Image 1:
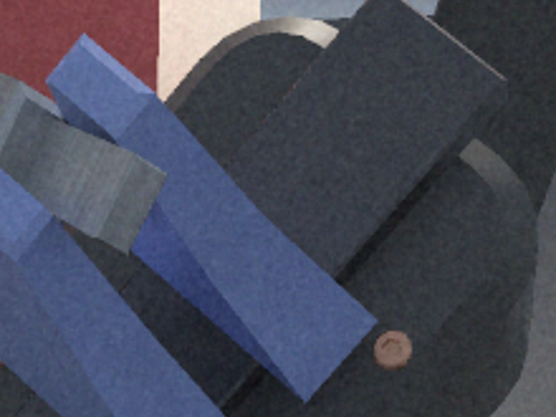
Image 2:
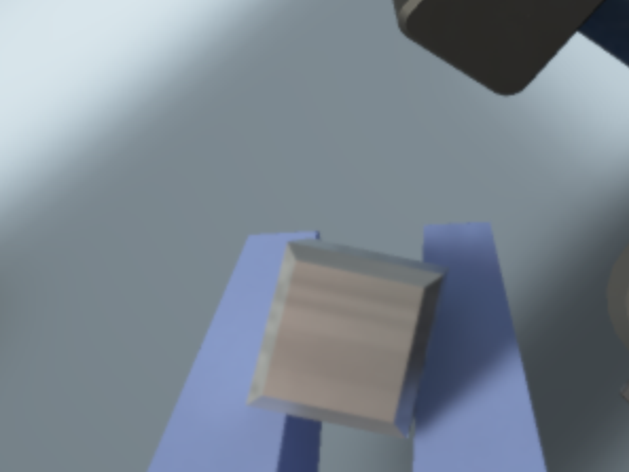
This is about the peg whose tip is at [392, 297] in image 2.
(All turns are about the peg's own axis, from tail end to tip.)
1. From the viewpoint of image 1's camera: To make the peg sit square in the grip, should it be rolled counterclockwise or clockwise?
Clockwise

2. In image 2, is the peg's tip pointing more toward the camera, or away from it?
Away

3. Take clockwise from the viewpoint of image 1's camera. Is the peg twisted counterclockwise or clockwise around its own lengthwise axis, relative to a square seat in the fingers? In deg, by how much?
Counterclockwise, 15 deg
